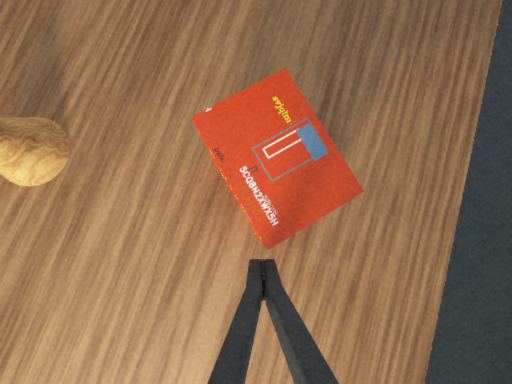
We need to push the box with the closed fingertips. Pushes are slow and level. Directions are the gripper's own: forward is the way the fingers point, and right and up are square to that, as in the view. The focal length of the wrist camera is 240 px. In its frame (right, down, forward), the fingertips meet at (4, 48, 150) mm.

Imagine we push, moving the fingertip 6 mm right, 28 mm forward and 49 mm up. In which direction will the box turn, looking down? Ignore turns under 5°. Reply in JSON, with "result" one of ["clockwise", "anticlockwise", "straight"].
{"result": "straight"}

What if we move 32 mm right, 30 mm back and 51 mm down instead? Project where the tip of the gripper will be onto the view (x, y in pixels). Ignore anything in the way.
(316, 372)

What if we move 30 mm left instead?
(213, 269)

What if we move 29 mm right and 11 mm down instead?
(306, 282)

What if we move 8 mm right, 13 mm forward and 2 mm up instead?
(272, 253)

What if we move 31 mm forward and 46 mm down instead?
(258, 289)

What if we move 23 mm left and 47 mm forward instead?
(229, 229)

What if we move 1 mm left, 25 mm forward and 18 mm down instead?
(257, 265)

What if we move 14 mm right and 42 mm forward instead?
(277, 233)
